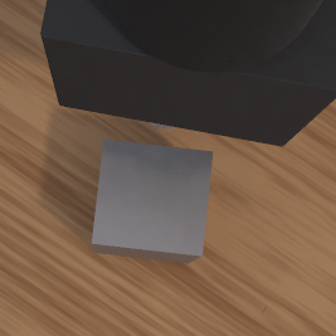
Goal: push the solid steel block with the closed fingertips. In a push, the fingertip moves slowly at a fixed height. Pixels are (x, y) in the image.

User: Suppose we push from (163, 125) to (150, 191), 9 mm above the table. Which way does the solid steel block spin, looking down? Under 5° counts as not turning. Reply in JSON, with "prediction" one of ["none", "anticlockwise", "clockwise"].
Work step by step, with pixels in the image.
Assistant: In the image, it goes mostly down.
The center of mass is at (149, 206). Projected to the push's height, it's at (147, 211).
The push's line passes through the center of mass.
Pushing down, through the center of mass, slides it with almost no turn.
Answer: {"prediction": "none"}
